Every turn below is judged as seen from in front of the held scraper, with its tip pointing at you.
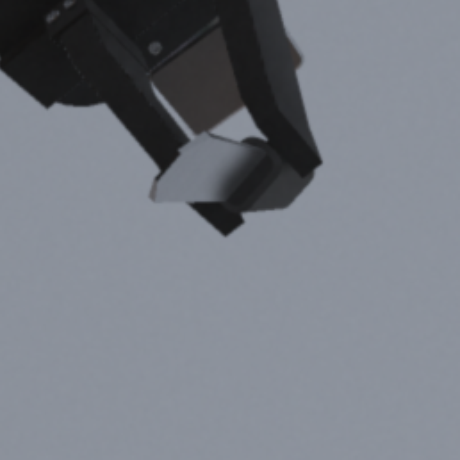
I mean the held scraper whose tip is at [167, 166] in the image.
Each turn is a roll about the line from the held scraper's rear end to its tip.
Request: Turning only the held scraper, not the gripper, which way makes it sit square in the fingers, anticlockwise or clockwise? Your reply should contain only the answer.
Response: Clockwise
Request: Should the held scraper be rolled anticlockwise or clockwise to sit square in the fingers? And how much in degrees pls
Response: Clockwise, 10.6°
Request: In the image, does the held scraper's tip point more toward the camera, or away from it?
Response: Toward
